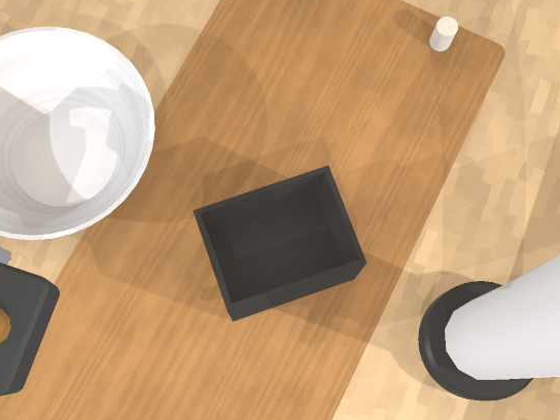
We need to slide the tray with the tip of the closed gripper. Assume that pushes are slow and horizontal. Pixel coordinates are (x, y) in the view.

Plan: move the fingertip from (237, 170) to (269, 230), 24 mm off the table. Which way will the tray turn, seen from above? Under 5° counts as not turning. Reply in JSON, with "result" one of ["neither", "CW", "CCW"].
{"result": "neither"}
